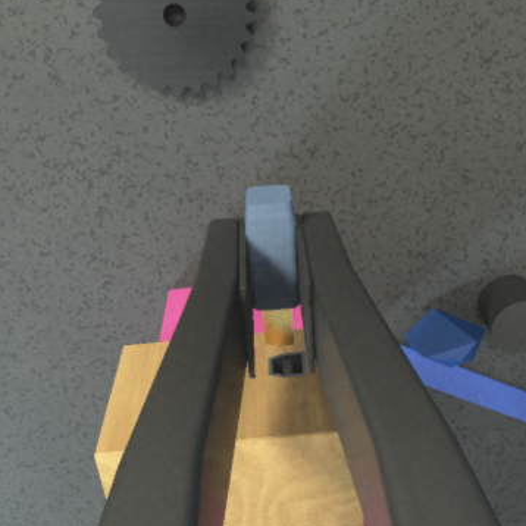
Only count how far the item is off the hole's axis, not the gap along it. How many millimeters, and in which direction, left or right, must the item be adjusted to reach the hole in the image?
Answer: 1.3 mm, right

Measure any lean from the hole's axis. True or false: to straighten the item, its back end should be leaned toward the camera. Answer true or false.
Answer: false

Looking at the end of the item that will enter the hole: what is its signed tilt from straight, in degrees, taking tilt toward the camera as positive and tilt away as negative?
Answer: -2°

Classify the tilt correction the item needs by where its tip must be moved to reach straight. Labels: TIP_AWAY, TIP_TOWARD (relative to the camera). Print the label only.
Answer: TIP_TOWARD

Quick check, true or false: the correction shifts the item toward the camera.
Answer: False

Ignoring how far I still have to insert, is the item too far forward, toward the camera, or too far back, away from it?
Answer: It's too far forward.
